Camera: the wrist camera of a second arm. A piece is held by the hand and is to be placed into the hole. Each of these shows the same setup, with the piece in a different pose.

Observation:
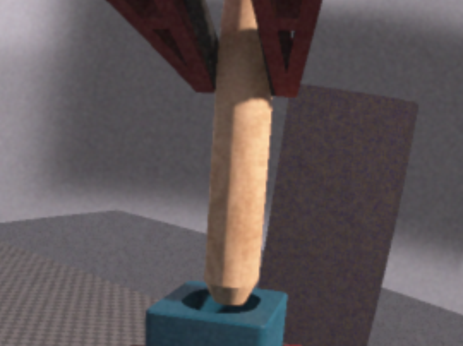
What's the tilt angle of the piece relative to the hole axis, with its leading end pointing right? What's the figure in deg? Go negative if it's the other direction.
0

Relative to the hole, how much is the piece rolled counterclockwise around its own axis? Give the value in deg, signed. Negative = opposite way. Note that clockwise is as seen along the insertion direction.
0

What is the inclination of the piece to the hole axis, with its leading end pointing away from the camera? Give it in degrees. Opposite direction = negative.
0

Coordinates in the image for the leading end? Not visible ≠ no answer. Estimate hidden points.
[230, 299]

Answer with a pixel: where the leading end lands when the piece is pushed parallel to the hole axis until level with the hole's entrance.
[230, 300]

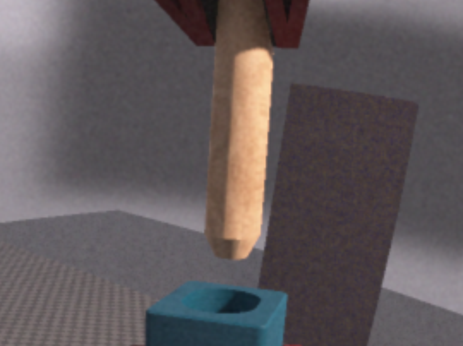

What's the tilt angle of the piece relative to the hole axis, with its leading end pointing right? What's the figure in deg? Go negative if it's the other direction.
0

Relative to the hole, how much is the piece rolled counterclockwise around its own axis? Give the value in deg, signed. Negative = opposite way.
0

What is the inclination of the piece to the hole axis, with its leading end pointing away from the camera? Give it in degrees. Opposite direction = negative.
0

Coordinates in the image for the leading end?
[231, 255]

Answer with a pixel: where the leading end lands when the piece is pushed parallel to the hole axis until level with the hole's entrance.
[228, 302]

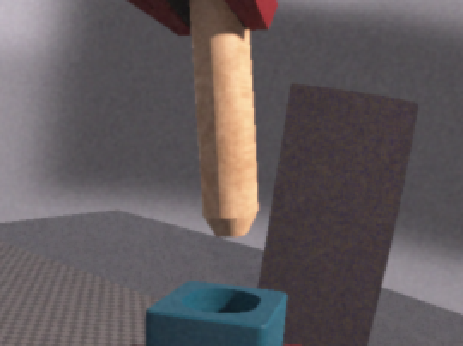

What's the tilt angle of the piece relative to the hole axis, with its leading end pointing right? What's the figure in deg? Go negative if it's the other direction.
7

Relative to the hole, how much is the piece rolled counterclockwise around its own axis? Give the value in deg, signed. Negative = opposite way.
-3

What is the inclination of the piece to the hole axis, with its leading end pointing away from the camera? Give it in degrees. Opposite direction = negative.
2

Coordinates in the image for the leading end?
[231, 233]

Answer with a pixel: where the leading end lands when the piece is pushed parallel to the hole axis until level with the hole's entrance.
[227, 295]

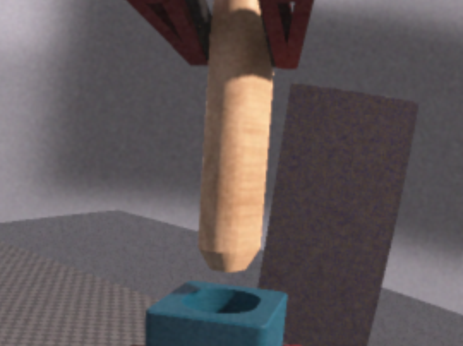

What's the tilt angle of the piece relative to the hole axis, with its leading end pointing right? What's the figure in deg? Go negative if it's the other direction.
0

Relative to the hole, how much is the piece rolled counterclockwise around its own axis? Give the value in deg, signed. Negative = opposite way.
-23

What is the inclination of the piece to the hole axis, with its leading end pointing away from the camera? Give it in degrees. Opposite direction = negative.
0

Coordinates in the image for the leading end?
[227, 268]

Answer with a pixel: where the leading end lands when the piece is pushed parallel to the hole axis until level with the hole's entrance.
[225, 296]

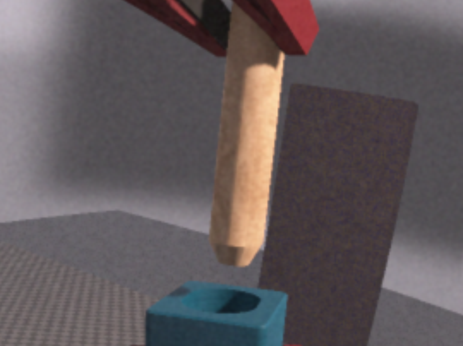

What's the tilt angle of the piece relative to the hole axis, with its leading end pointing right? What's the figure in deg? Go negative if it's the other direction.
-2

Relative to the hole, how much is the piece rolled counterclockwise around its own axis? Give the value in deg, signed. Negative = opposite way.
1

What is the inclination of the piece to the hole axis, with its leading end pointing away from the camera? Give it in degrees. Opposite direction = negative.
0

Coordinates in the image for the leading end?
[234, 261]

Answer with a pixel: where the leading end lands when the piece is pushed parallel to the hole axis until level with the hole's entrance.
[231, 301]

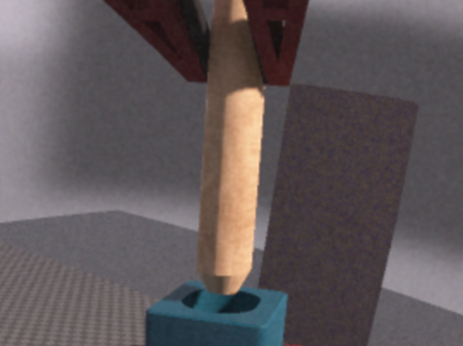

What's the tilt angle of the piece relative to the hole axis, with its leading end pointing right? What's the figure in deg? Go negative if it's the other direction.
0

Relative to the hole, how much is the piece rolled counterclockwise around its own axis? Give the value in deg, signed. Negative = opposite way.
0

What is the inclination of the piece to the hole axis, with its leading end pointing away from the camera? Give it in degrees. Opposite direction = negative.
0

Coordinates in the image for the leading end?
[222, 289]

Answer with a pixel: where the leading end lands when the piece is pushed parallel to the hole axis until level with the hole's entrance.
[222, 300]

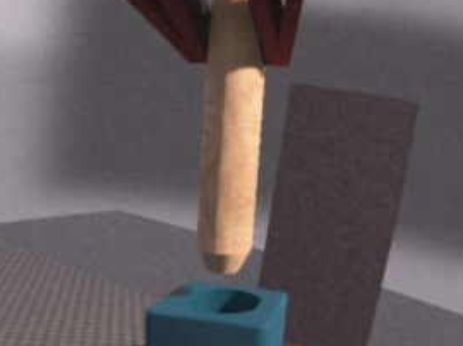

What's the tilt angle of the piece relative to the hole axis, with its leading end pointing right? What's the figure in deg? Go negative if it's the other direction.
0

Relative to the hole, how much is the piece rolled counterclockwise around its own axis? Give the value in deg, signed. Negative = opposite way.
0

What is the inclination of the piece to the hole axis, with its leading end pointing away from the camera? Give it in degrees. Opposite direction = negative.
0

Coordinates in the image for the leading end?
[222, 269]

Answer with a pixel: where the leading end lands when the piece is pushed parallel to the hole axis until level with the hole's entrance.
[220, 299]

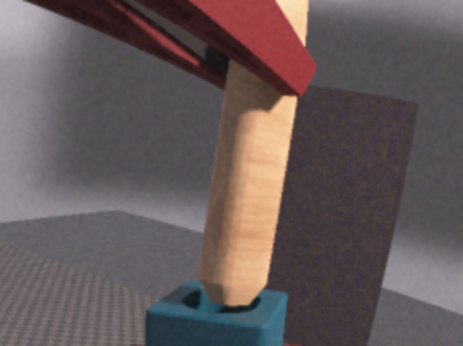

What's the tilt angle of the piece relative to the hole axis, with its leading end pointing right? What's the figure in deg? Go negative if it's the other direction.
-5

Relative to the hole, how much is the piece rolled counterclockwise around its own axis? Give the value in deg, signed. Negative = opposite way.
-40

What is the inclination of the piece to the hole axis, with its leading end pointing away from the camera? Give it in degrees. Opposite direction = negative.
-2

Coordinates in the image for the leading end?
[228, 301]

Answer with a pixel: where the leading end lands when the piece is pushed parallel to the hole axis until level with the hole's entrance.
[228, 303]
